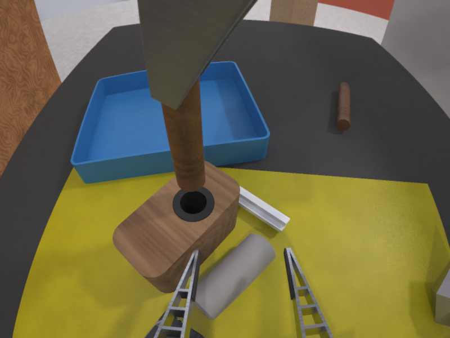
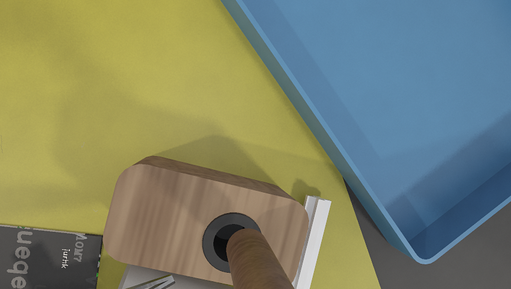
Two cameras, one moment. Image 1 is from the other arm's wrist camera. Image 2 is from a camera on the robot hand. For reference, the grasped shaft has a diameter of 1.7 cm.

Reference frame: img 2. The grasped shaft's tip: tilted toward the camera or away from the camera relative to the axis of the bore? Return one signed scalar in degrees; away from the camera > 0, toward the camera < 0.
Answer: 0.0

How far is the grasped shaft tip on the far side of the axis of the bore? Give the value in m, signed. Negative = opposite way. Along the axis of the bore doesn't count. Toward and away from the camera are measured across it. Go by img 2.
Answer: -0.0008

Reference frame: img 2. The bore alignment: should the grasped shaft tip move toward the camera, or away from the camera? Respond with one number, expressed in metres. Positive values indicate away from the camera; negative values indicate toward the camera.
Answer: 0.0008

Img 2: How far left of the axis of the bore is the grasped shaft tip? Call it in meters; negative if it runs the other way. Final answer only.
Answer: -0.0050

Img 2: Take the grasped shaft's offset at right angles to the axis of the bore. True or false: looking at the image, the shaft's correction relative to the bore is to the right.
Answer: False

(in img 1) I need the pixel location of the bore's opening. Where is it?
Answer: [193, 202]

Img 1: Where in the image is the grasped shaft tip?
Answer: [191, 179]

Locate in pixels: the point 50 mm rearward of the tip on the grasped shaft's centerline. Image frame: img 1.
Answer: [182, 112]

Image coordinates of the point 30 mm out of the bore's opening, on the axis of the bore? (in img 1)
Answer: [188, 173]

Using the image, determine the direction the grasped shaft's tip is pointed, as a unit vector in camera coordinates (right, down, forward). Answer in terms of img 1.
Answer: [-0.02, 0.63, 0.78]

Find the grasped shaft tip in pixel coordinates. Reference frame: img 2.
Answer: [247, 249]

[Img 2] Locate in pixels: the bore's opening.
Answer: [232, 243]

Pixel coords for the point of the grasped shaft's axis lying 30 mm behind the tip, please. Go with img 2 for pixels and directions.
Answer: [257, 275]

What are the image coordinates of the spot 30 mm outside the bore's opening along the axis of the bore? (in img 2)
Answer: [239, 265]

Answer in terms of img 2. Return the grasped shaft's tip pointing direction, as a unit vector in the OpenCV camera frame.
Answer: [-0.13, -0.05, 0.99]

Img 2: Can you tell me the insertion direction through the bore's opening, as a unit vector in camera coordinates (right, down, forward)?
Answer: [-0.13, -0.05, 0.99]

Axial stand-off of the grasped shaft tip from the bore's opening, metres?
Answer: 0.0171 m

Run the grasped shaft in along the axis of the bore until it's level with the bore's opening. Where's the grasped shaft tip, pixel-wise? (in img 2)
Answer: [243, 237]

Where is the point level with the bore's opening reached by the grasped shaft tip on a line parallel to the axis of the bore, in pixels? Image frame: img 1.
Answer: [193, 195]
